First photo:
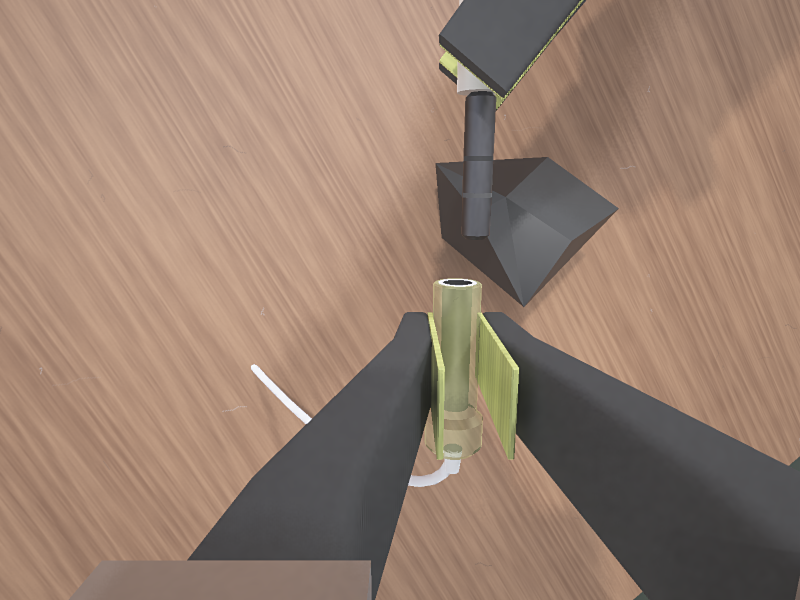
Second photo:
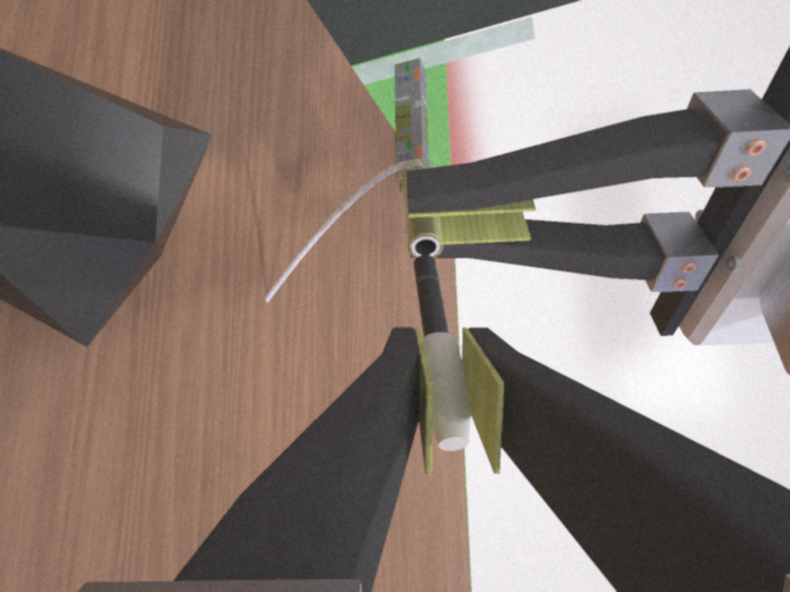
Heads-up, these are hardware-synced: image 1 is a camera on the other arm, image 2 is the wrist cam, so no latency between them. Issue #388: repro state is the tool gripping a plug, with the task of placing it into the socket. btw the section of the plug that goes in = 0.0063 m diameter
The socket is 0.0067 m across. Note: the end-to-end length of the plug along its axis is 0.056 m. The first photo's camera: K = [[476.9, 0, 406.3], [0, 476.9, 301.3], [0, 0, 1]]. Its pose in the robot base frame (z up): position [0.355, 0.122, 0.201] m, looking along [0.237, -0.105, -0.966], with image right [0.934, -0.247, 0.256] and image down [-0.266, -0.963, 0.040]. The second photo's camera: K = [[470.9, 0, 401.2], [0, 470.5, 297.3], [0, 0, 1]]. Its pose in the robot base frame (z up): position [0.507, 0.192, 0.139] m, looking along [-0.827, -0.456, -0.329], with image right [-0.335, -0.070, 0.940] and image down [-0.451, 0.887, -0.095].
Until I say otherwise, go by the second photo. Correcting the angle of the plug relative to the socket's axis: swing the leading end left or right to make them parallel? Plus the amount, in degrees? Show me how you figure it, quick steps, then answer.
Leading end at (424, 260)
50 mm back along its center line: (450, 419)
If it were straight, that would be at (440, 420)
The difference has a component of 9.6 px right
At about 4.65 px/mm, that's 9.6 / 4.65 = 2.1 mm
Its tail end leans asin(2.1 / 50) = 2° that way, so its leading end points left
=> Right, 2 deg
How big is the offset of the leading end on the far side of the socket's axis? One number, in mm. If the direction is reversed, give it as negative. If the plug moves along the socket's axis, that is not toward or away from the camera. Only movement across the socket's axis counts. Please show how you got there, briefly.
The second photo: leading end at (424, 260), socket at (425, 247)
The first photo: leading end at (475, 238), socket at (457, 282)
Let g be the gap along the axis, d the offset away from the second photo's camera, and s the offset to the right in the second photo
s ≈ -0.9 mm
In the second photo it looks 3.7 mm out along the axis: 0.67 g + 0.74 d = 3.7
In the first photo it looks 9.9 mm out along the axis: 0.98 g - 0.03 d - 0.19 s = 9.9
Solving: g = 9.8 mm, d = -3.9 mm
=> -3.9
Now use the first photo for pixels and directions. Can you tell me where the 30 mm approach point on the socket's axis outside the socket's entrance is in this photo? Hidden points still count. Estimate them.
(461, 142)
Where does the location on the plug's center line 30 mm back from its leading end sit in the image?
(481, 92)
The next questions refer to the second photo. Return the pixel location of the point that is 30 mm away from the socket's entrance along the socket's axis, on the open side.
(434, 323)
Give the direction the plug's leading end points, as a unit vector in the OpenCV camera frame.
[-0.08, -0.74, 0.67]
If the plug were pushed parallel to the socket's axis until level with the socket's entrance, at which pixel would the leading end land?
(421, 238)
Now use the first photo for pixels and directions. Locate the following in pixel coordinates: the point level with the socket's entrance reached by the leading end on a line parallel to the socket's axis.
(473, 281)
